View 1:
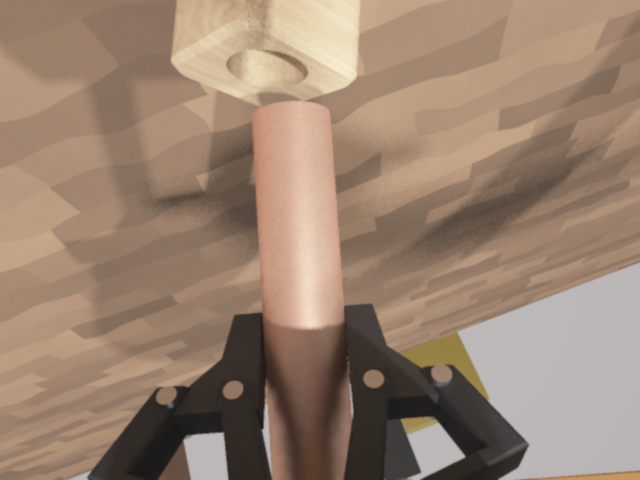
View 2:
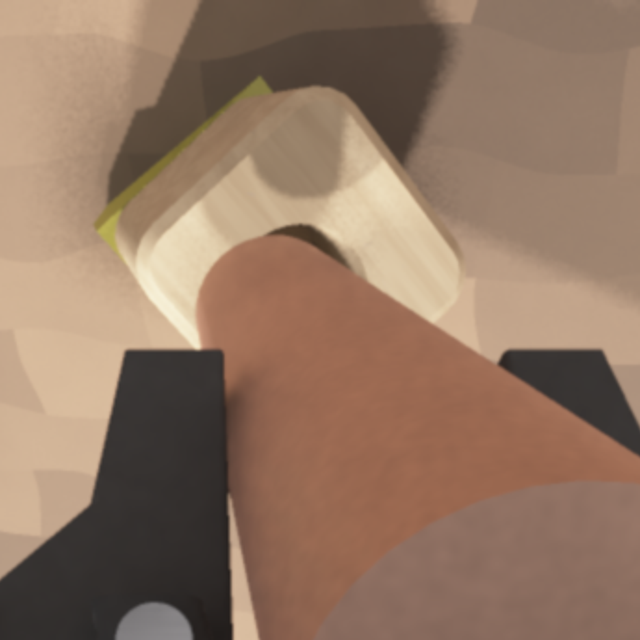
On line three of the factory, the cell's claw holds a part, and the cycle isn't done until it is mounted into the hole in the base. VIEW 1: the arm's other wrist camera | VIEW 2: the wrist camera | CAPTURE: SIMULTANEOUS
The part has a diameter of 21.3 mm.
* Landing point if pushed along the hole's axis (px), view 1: [294, 71]
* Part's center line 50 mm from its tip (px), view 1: [302, 299]
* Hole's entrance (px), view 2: [298, 298]
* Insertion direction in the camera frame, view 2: [-0.14, -0.32, 0.94]
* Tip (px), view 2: [271, 313]

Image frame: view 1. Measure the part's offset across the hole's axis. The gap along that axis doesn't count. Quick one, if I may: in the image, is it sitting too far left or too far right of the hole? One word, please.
right

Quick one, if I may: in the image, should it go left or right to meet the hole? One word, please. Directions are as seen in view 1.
left
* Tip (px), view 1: [291, 116]

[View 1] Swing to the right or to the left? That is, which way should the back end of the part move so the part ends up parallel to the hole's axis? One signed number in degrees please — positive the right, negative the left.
-7

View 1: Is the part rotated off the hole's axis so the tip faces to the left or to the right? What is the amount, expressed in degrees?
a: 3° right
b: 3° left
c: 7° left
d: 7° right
c
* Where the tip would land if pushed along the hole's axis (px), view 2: [251, 297]
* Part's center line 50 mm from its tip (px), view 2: [337, 411]
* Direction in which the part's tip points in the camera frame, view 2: [-0.01, -0.31, 0.95]
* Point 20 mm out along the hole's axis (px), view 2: [337, 324]
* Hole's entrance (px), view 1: [267, 69]
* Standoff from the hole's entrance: 12.9 mm

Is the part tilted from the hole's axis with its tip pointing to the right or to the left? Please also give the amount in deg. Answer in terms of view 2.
Right, 7°

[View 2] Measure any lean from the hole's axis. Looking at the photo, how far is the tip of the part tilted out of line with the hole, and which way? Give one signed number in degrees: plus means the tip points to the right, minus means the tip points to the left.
7°
